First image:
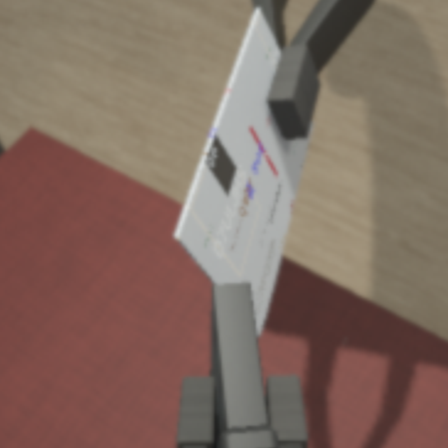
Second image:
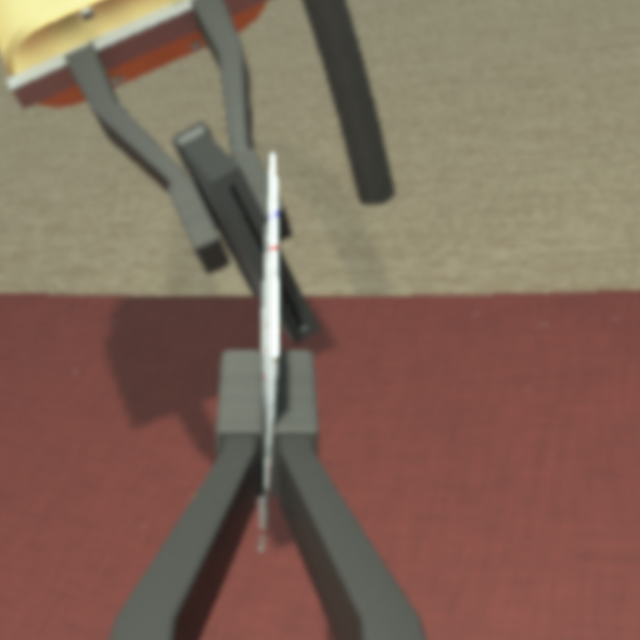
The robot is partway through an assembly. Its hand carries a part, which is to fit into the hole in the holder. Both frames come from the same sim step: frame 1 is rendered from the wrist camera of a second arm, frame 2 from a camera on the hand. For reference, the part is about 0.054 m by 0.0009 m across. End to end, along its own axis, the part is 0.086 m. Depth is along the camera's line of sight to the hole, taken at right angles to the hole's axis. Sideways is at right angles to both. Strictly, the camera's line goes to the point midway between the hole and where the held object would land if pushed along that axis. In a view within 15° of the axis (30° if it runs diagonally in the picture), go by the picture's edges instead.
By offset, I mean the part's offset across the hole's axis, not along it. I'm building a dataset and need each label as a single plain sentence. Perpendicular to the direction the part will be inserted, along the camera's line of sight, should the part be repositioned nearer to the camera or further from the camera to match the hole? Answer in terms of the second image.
It should be repositioned further from the camera.

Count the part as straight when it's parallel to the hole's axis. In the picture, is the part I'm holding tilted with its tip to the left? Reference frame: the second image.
No

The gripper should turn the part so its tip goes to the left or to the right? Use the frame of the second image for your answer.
So the tip goes to the left.

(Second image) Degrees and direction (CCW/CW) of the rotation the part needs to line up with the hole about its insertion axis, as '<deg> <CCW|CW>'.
26.0 CCW

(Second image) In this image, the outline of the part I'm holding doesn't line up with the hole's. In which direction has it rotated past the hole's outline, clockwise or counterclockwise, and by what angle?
Clockwise, 26.0°.

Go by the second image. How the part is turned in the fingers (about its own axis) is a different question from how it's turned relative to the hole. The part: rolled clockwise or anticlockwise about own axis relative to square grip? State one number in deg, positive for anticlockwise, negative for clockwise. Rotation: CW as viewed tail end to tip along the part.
-2.7
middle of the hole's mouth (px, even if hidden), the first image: x=227, y=338
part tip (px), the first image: x=221, y=293
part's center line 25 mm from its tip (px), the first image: x=244, y=217
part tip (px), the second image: x=268, y=243
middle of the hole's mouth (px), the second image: x=269, y=261
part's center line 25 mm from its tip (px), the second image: x=267, y=292
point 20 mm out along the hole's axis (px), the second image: x=294, y=291
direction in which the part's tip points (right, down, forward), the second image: [-0.01, -0.44, 0.90]
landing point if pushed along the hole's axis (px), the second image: x=257, y=231
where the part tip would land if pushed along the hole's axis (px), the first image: x=224, y=321
